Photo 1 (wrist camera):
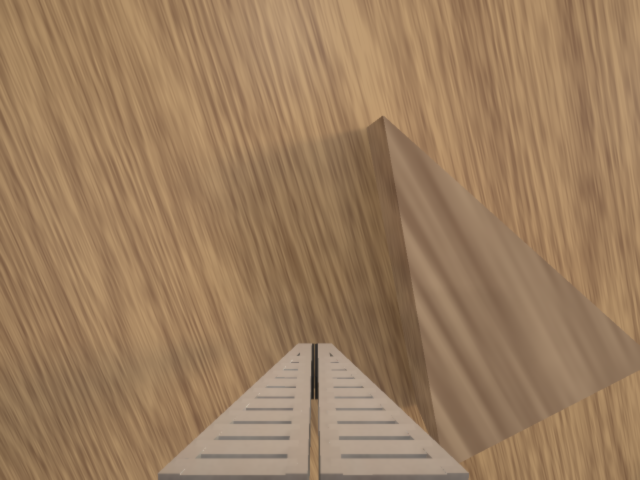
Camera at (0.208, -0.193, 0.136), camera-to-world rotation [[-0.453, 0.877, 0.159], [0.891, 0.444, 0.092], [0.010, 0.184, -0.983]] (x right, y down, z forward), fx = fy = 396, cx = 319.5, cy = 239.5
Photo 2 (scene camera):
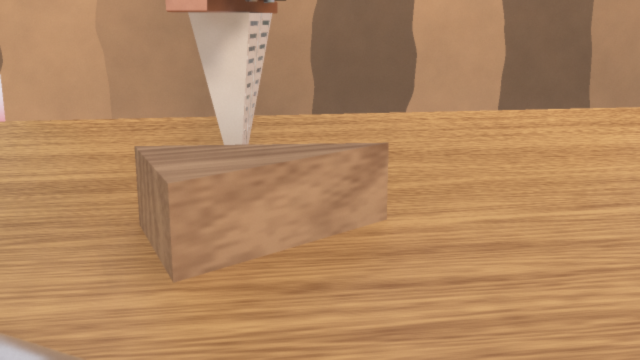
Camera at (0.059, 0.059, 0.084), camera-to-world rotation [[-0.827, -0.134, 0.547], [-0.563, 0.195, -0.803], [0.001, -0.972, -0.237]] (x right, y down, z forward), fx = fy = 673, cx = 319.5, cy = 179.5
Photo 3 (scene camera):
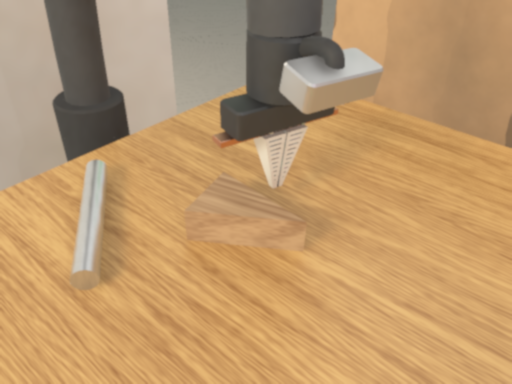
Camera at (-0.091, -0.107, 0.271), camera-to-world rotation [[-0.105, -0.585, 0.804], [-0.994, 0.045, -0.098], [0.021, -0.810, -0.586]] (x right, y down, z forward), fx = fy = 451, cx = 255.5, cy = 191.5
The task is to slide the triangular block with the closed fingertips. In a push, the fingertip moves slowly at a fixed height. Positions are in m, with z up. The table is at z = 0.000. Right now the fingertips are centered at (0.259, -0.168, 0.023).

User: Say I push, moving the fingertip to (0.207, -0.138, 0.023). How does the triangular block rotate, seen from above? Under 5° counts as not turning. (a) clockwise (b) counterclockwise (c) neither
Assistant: a
